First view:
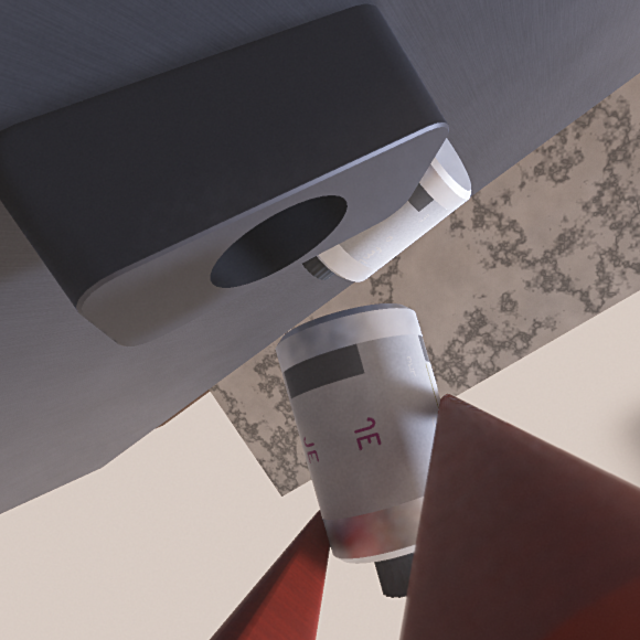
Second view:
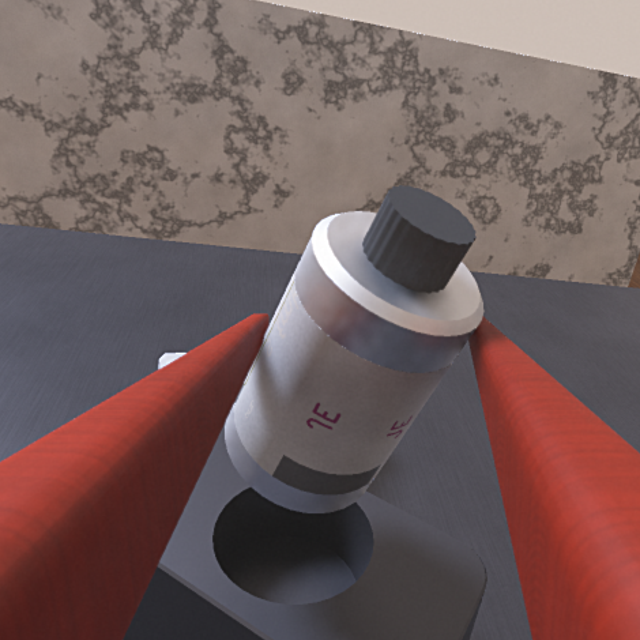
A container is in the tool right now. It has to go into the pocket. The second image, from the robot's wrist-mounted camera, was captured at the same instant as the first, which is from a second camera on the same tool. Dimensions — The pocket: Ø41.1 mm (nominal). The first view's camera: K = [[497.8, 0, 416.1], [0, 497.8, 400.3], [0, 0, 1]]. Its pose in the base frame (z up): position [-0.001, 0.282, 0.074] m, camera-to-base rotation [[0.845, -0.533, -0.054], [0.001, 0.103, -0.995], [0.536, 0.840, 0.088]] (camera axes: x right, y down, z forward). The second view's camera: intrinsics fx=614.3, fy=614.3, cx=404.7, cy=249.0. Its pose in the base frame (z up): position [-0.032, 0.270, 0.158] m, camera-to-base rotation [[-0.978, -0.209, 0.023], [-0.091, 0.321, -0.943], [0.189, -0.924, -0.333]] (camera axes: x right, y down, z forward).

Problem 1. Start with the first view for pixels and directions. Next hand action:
Tilt the container's back end 16.8° right and 6.1° away from the camera, pivoting on its leading end. Shift the container 2.5 mm left. Then push it straight in.
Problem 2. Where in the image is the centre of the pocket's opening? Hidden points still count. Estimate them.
(281, 244)
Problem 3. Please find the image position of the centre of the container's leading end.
(344, 325)
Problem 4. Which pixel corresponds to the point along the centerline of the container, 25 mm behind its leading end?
(370, 415)
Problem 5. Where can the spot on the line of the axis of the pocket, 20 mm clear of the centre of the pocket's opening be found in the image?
(323, 309)
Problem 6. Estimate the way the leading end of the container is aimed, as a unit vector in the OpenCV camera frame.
[-0.28, -0.96, 0.03]
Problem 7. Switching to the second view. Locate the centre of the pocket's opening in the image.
(295, 533)
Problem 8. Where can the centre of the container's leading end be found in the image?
(300, 446)
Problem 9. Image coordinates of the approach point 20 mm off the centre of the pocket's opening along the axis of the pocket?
(305, 471)
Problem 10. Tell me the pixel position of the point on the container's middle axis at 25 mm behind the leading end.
(340, 376)
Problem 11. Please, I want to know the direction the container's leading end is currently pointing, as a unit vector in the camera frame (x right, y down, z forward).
[-0.44, 0.78, 0.45]
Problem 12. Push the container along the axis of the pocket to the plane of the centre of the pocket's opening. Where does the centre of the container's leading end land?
(286, 531)
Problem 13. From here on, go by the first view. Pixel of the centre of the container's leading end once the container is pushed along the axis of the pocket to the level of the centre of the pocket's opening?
(289, 239)
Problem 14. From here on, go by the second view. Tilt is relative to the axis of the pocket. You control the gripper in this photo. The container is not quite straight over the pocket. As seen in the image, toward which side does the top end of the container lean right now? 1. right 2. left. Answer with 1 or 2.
1
